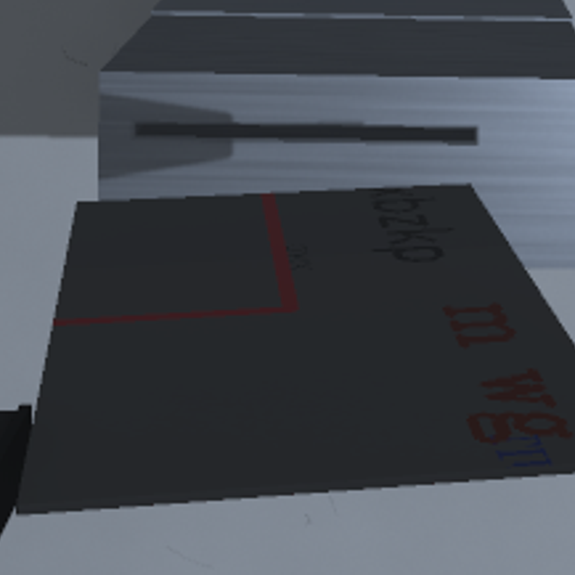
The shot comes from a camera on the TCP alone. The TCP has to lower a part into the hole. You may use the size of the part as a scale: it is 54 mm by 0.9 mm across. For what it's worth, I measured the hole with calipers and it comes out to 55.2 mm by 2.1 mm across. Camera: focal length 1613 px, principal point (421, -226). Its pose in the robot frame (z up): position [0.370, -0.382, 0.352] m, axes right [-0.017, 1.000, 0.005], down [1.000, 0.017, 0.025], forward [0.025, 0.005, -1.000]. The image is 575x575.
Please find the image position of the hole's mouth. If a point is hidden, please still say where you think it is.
(305, 133)

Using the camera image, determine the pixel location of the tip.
(277, 195)

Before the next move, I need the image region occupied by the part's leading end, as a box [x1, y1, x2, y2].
[87, 183, 460, 207]

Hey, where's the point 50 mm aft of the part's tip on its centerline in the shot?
(307, 330)

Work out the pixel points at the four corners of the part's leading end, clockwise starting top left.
(87, 200), (460, 183), (460, 189), (87, 207)

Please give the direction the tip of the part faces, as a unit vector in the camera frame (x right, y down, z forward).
[-0.15, -0.03, 0.99]

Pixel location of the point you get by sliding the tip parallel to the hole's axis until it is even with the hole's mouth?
(297, 126)

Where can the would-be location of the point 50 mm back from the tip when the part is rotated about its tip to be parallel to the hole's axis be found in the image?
(237, 329)

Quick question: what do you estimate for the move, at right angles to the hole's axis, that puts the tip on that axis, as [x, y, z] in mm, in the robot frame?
[1.1, 1.3, 0.0]

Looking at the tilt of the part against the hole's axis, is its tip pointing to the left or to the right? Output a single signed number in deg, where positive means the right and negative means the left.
-9

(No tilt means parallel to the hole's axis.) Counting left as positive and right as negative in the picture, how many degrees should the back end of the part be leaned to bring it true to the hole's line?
9°

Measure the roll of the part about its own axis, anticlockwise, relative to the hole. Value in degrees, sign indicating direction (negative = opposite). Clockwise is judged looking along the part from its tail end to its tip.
1

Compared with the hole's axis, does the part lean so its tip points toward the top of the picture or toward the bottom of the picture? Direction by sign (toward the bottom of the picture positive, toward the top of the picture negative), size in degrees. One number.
0

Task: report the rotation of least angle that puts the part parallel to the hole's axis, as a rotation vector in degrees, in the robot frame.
[9, 0, 0]

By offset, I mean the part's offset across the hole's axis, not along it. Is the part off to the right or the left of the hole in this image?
The left

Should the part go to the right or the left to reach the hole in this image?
The right

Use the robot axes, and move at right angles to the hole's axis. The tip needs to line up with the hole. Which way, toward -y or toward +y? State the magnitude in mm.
+y, 1 mm

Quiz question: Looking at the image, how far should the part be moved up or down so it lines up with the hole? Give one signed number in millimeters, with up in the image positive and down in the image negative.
-1 mm

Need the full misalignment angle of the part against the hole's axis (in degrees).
9°
